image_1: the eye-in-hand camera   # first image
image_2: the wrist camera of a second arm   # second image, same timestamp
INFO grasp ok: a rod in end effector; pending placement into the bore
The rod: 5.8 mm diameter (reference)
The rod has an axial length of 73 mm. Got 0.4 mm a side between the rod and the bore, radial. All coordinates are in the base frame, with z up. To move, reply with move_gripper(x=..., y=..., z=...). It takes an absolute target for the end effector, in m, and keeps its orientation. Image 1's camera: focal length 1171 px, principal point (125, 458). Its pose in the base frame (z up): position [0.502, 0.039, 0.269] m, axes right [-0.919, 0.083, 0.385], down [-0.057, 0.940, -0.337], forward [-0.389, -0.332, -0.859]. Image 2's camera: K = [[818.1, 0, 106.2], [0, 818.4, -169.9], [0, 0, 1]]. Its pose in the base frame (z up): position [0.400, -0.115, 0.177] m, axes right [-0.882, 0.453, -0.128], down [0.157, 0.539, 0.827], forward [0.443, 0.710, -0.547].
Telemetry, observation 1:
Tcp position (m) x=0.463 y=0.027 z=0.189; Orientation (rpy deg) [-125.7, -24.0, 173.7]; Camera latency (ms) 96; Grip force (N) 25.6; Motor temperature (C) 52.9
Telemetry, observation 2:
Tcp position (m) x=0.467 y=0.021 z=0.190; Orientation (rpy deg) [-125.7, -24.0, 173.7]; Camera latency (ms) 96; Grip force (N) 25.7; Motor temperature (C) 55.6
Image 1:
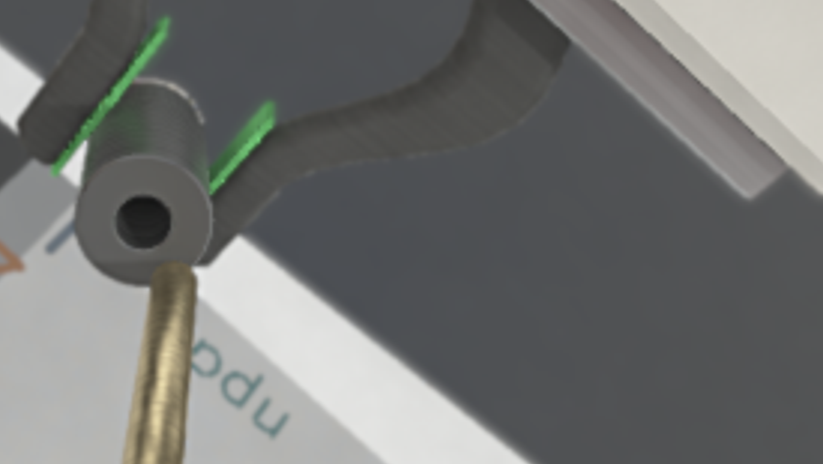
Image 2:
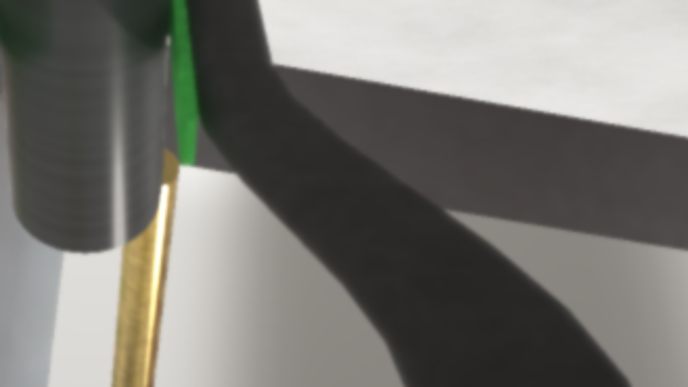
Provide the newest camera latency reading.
96 ms
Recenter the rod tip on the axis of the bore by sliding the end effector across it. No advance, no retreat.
move_gripper(x=0.472, y=0.016, z=0.194)
